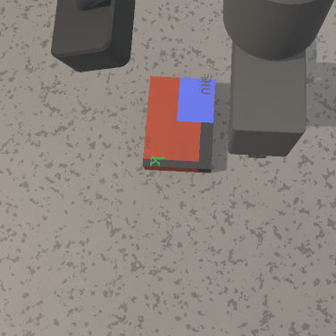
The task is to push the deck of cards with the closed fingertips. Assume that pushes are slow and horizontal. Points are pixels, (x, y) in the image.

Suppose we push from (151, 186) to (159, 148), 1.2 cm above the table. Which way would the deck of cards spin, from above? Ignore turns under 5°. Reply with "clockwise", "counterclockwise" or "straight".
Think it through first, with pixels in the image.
In the image, it goes mostly up.
The center of mass is at (180, 124).
The push's line passes left of the center of mass.
Pushing up, left of the center of mass, turns it clockwise.
Answer: clockwise
